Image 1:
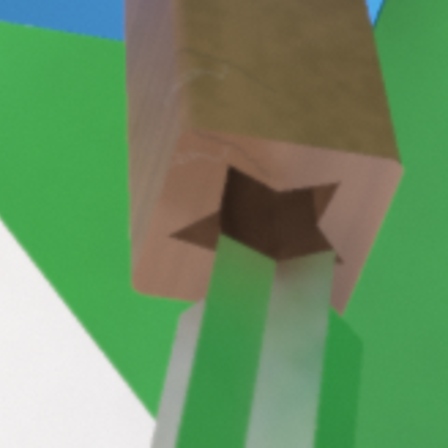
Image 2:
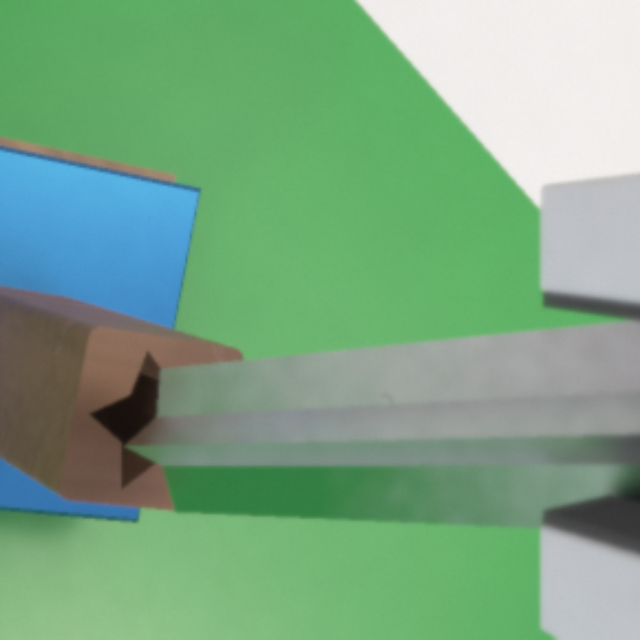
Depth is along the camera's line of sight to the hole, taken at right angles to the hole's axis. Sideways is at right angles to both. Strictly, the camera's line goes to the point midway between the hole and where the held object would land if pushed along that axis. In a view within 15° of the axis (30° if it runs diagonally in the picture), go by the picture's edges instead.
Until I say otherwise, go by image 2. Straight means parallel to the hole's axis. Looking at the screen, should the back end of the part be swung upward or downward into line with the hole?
downward
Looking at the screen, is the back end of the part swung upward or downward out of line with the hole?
upward
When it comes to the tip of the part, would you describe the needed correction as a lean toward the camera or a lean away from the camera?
Away
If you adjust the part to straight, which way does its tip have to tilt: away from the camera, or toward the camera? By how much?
Away from the camera, 1.7 degrees
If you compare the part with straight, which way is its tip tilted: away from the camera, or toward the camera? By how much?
Toward the camera, 1.7 degrees
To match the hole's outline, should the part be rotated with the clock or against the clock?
with
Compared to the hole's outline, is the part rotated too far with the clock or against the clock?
against
